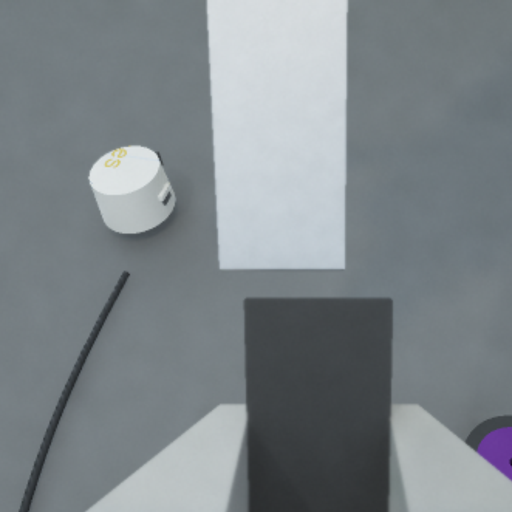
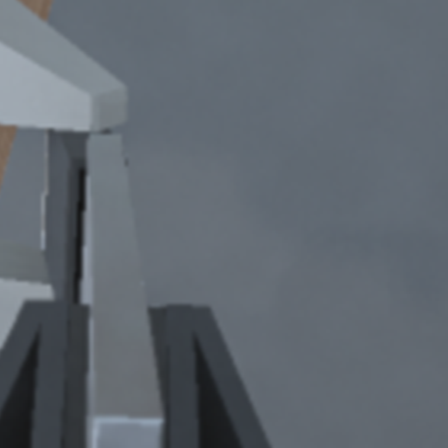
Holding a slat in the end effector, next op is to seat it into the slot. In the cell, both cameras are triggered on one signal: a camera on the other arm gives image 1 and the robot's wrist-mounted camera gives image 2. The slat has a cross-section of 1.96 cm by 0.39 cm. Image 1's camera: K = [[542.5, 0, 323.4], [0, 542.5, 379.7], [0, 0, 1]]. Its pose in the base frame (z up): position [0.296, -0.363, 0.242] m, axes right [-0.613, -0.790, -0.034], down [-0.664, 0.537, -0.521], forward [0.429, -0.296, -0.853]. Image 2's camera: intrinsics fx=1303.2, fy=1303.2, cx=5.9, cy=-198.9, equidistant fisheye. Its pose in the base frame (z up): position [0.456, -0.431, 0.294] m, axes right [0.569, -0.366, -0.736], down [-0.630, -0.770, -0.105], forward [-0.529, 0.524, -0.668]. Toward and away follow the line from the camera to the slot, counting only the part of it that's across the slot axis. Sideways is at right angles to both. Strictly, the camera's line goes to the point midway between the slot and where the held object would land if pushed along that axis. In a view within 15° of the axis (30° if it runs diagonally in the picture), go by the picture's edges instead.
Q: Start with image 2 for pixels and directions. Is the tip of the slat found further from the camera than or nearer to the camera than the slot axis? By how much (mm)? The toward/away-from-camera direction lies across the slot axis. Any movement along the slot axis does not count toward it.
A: Nearer, 5 mm
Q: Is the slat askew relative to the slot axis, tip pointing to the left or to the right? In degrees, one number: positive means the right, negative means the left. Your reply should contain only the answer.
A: 5
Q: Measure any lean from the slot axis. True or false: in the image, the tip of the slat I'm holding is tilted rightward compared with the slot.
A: True
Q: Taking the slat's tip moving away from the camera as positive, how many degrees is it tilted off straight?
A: 2°
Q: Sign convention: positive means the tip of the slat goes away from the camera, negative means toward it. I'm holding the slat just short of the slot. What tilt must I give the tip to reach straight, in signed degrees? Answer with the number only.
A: -2
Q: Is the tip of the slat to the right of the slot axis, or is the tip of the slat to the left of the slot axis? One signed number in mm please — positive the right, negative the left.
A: 2
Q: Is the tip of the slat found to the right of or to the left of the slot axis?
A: Right
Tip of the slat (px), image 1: [283, 270]
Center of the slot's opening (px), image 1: [318, 297]
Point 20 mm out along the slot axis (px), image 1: [318, 167]
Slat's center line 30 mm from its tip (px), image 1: [279, 62]
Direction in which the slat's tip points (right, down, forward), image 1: [0.00, 0.97, 0.25]
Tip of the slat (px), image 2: [101, 210]
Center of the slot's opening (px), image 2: [94, 245]
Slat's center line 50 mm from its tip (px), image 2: [108, 347]
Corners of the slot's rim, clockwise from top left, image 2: [79, 167], [116, 168], [108, 319], [72, 319]
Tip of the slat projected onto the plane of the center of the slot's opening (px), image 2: [97, 202]
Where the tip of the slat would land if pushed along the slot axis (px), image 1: [283, 297]
